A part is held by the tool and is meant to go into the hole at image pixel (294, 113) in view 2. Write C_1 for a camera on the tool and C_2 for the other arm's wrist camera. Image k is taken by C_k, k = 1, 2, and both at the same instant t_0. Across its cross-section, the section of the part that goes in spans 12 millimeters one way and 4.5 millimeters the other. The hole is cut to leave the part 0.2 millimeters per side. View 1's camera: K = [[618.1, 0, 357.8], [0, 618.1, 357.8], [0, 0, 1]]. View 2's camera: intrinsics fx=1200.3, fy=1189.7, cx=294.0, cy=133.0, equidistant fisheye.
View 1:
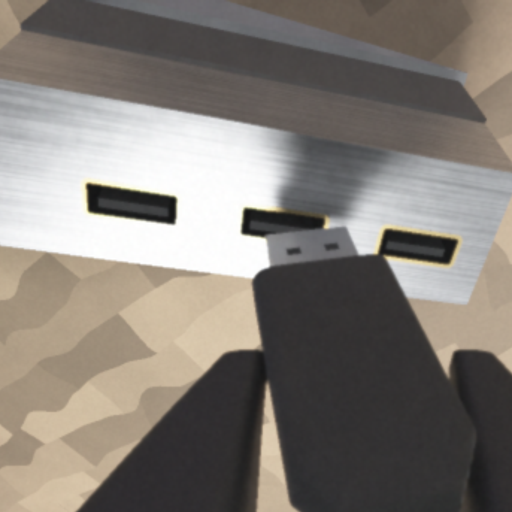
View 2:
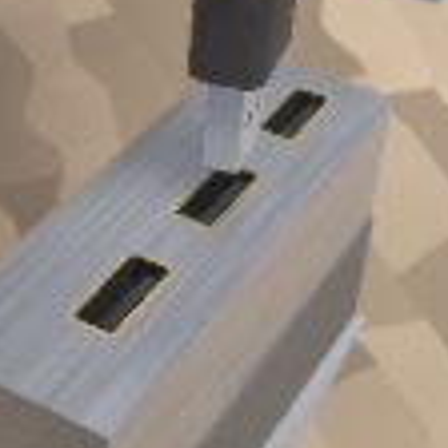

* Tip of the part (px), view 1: (307, 243)
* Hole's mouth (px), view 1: (417, 246)
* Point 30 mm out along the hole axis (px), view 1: (462, 373)
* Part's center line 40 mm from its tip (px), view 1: (373, 440)
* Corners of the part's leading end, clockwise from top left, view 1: (264, 234), (346, 225), (347, 252), (267, 261)
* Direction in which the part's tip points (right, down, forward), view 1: [-0.23, -0.62, 0.75]
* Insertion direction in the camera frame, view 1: [-0.11, -0.66, 0.75]
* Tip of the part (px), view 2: (231, 148)
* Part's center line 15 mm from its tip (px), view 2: (243, 35)
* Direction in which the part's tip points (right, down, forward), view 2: [-0.11, 0.88, 0.45]
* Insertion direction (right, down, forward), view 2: [-0.11, 0.82, 0.56]
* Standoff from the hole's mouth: 4.5 mm
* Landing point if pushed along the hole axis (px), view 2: (228, 178)
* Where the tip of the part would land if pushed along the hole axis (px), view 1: (305, 228)
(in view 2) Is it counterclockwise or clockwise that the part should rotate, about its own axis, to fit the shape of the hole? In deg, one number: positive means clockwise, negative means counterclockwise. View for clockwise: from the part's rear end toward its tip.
13.1
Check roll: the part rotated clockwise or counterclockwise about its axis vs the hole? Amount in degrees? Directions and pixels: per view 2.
Counterclockwise, 13.1 degrees
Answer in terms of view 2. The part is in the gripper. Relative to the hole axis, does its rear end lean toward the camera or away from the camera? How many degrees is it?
Away, 7.0 degrees
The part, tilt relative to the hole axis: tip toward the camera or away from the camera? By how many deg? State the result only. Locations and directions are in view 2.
Toward, 7.0 degrees
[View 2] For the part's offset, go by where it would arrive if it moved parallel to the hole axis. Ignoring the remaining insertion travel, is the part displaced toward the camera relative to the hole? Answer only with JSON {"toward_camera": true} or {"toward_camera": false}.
{"toward_camera": true}
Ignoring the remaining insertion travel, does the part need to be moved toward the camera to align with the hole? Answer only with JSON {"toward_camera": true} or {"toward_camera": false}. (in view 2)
{"toward_camera": false}
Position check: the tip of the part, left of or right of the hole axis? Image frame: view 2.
Left
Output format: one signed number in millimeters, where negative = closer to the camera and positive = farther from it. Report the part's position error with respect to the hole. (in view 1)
-7.8
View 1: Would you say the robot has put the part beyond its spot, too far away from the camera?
No
